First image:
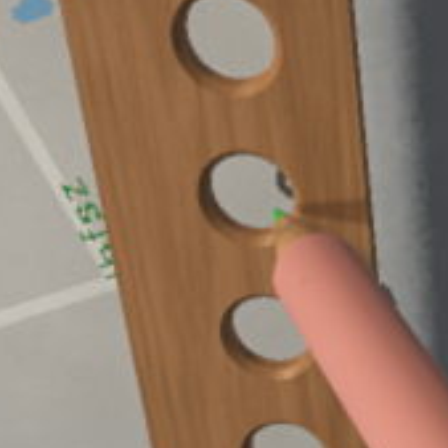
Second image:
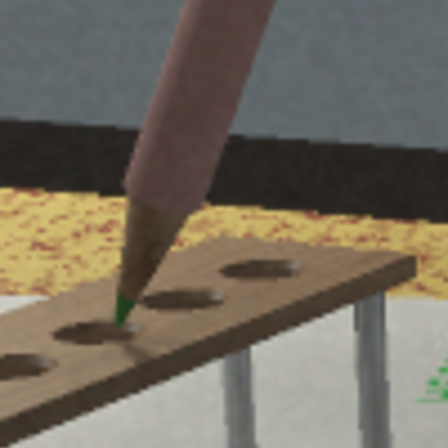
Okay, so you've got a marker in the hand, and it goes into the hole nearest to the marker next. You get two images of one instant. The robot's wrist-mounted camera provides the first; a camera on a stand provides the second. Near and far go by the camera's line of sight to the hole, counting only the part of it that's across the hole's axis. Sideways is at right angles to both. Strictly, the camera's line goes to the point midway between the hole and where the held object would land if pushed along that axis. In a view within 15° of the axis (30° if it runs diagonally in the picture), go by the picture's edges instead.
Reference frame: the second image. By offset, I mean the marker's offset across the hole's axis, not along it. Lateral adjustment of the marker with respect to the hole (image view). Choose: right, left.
Left

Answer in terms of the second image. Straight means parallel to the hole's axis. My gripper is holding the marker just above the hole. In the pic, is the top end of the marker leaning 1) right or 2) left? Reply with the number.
1

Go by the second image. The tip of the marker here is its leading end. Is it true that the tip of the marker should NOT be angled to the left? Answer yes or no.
yes

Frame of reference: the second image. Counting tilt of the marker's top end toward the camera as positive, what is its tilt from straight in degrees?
14.6°

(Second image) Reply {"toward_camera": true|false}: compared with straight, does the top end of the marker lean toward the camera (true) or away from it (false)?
{"toward_camera": true}

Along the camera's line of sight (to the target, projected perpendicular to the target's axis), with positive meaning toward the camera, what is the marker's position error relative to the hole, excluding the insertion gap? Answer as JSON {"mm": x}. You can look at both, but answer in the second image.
{"mm": 3.2}

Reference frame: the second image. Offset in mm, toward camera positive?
3.2 mm
